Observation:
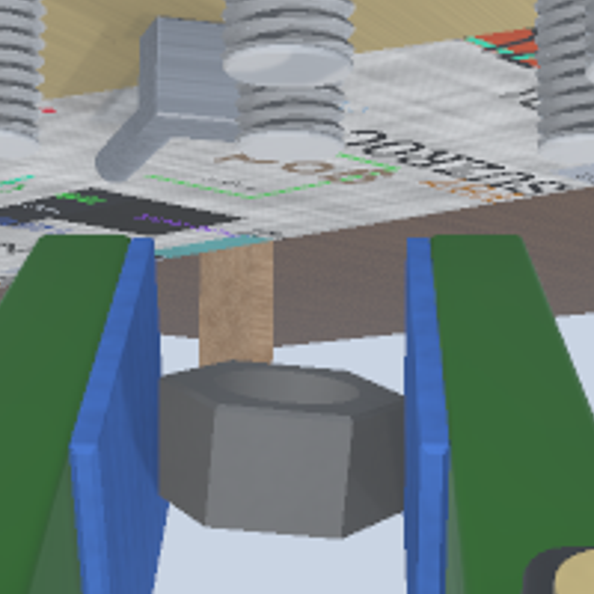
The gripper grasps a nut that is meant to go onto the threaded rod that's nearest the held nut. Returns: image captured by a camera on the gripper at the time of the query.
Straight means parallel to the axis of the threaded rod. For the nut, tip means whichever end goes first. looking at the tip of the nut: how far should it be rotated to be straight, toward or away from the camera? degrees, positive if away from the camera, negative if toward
+17.5°

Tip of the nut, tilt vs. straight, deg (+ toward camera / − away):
17.5°

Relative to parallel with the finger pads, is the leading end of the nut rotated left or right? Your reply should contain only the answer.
Right

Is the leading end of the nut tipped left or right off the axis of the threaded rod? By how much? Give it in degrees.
5.0° right

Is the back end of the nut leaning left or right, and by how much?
Left, 5.0°

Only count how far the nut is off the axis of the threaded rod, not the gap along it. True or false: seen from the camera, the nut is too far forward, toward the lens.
False

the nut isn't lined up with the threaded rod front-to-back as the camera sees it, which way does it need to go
forward, toward the camera

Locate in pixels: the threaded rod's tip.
(288, 71)

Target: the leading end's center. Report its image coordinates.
(287, 386)

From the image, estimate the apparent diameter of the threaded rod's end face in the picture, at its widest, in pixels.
130

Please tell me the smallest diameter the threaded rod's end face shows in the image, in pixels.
37

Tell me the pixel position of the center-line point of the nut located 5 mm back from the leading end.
(279, 470)

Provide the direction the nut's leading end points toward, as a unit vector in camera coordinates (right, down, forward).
[0.10, -0.98, -0.14]

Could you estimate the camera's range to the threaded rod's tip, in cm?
9.5 cm

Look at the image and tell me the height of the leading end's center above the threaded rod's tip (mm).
18

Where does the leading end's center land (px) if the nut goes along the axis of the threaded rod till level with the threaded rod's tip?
(289, 76)

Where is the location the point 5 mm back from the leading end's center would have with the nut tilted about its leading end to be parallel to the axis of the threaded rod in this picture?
(286, 473)
